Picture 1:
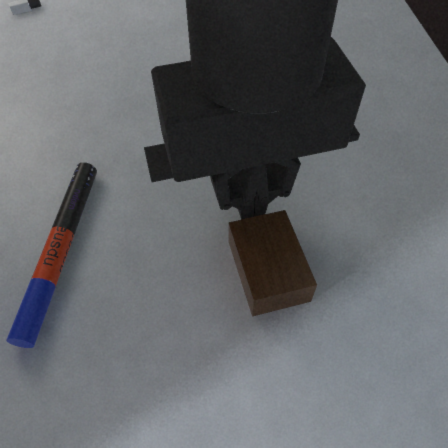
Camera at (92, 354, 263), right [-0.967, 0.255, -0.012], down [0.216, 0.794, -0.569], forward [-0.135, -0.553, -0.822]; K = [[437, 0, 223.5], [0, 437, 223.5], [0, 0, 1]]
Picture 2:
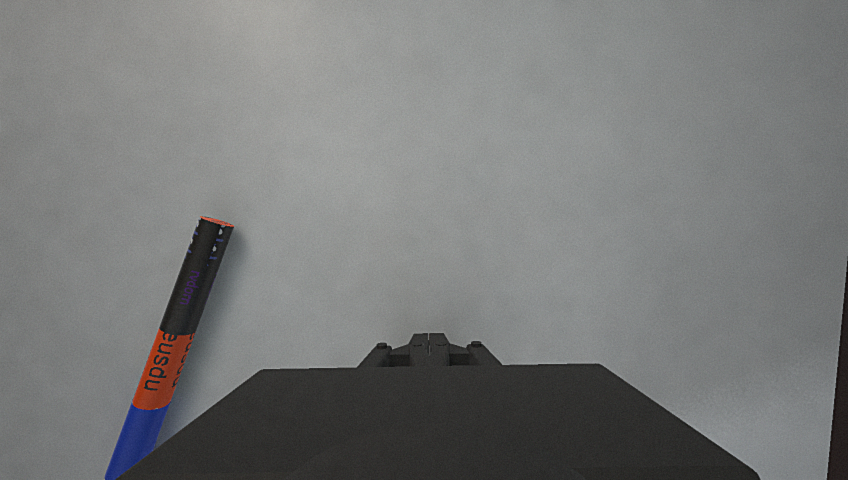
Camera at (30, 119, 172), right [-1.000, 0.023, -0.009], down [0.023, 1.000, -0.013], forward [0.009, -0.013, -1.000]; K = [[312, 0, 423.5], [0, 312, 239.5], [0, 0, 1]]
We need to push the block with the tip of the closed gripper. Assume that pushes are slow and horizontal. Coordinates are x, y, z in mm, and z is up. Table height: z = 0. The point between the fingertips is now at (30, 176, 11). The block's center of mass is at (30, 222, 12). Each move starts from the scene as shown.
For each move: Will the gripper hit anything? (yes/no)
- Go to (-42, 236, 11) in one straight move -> yes
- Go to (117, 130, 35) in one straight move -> no
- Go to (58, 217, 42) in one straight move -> yes
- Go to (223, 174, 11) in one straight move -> yes
